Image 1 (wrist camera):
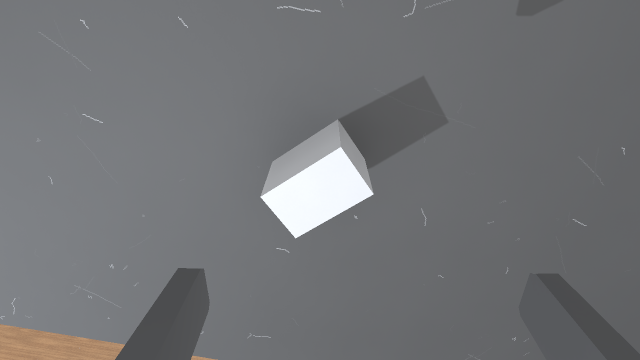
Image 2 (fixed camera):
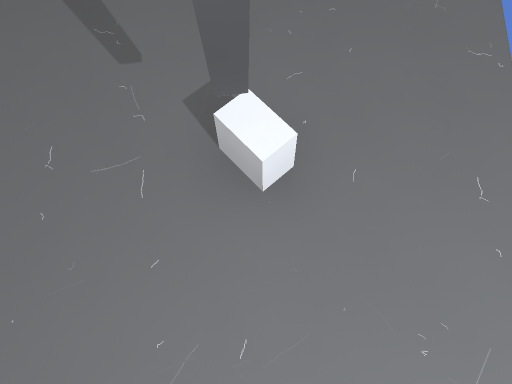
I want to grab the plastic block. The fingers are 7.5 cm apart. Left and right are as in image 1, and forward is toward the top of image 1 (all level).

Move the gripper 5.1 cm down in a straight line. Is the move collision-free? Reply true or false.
true
